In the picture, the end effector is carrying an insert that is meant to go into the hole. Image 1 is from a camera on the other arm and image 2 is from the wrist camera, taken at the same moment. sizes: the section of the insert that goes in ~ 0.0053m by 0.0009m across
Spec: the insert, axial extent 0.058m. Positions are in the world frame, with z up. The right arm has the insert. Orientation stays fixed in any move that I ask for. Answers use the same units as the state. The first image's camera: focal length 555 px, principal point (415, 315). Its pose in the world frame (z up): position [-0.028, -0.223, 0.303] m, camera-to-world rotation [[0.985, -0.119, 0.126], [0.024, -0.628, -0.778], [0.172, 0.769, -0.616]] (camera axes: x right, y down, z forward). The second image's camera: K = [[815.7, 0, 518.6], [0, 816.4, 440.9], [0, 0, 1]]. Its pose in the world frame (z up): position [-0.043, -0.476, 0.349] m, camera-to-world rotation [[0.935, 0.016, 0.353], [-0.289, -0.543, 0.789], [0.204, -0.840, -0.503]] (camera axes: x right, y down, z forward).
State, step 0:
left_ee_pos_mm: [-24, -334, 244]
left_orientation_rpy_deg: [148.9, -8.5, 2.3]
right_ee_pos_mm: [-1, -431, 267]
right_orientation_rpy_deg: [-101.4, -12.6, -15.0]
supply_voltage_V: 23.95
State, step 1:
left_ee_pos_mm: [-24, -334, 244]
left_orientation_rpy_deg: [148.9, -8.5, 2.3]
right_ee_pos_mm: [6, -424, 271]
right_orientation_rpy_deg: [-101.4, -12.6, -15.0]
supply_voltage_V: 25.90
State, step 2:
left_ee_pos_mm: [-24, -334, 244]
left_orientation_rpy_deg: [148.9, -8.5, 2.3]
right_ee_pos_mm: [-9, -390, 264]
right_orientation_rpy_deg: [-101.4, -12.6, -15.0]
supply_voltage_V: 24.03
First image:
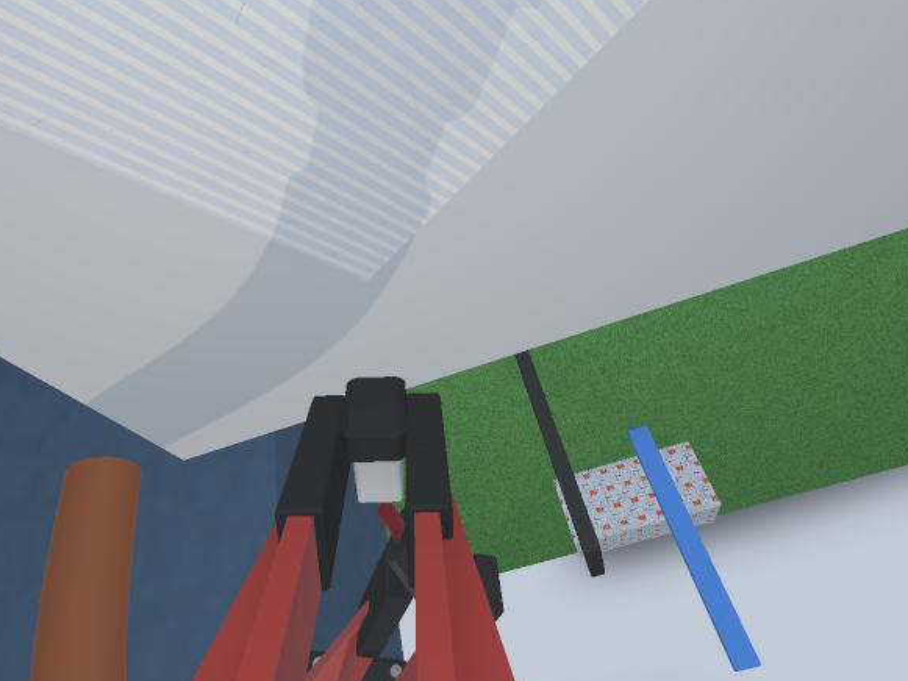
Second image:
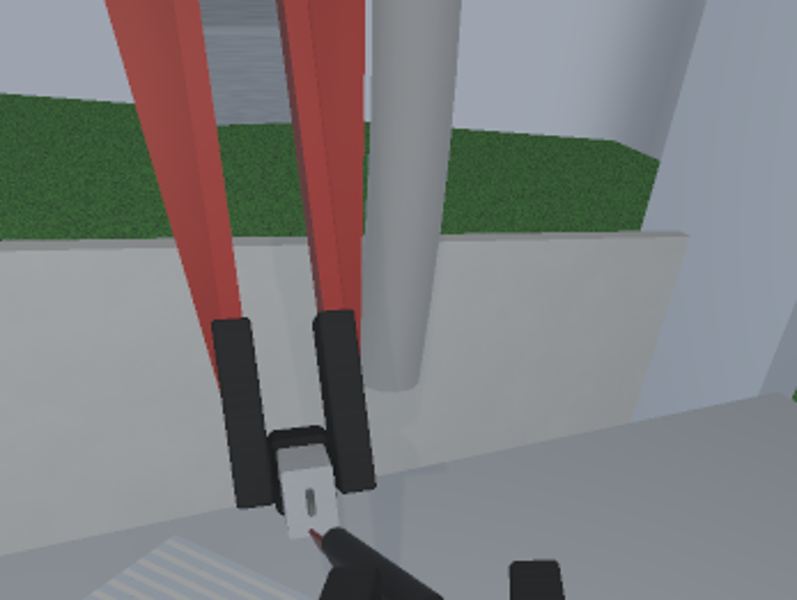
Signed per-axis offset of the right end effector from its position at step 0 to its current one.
[-8, 41, -3]
